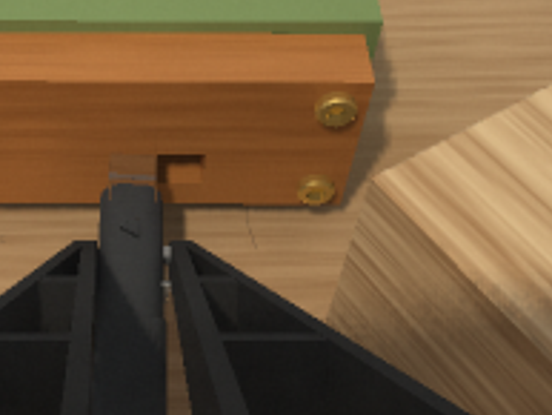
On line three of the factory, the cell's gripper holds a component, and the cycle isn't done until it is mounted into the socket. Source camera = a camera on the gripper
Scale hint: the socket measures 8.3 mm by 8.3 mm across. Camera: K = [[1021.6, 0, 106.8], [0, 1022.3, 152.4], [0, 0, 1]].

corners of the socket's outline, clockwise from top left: (157, 154), (205, 154), (201, 183), (156, 183)
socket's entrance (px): (180, 169)
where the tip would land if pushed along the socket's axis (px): (131, 166)
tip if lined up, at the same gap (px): (180, 170)
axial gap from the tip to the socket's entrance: 0 mm
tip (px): (131, 167)
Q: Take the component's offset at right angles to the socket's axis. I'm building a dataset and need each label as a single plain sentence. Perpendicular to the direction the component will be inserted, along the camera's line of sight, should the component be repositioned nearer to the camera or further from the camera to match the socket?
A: It should be repositioned further from the camera.
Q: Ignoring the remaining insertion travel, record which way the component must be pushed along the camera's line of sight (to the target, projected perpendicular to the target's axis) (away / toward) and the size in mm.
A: Away, 1 mm
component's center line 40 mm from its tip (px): (128, 375)
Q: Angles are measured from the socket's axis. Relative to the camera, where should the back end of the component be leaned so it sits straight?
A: Toward the camera
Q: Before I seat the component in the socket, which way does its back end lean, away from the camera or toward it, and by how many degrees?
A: Away from the camera, by 2 degrees.
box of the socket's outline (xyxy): [156, 154, 205, 183]
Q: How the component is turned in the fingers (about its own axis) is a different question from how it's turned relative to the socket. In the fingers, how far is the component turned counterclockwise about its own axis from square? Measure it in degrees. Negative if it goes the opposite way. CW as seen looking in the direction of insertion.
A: -2
